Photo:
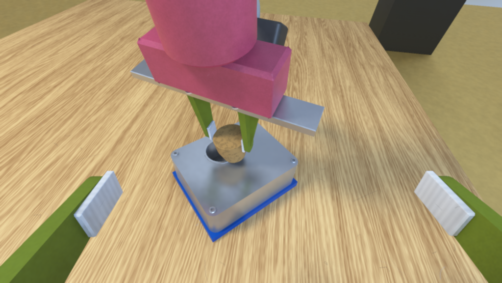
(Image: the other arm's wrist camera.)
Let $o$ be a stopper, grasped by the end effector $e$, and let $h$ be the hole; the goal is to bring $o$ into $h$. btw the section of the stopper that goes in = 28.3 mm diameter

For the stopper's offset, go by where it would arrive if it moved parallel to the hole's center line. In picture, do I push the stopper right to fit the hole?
No
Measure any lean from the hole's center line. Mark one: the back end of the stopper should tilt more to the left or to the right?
right
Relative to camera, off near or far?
Near
